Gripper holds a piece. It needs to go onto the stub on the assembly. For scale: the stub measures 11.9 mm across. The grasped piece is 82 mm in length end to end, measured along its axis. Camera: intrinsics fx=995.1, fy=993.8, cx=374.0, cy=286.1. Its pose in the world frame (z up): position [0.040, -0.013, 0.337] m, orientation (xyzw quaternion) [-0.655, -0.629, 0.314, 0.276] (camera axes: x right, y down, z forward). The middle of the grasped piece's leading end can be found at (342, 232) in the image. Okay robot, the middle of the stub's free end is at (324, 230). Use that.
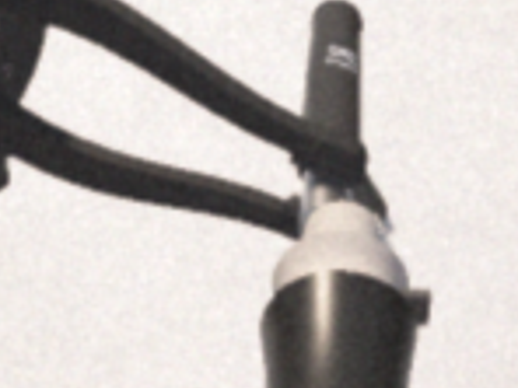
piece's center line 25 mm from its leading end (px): (340, 301)
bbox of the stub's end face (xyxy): [302, 212, 346, 248]
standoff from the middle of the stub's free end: 0.2 mm
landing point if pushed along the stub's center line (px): (342, 232)
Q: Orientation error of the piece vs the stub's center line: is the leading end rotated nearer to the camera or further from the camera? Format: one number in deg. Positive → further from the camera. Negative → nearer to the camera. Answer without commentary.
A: 0
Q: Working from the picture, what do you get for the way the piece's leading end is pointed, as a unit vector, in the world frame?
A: [-1.00, 0.00, -0.05]
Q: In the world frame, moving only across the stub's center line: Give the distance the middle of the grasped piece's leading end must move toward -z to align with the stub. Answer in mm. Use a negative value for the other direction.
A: -0.8
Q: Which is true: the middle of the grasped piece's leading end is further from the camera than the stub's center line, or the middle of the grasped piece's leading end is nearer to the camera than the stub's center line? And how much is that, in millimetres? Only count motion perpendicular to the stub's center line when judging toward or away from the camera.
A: 0.3 mm further
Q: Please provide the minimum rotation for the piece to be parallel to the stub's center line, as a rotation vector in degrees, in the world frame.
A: [0, 0, 0]
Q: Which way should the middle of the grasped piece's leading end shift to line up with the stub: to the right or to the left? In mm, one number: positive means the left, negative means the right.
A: 4.0
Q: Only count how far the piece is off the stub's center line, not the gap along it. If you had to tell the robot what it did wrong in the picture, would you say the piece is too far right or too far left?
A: I'd say it's too far right.
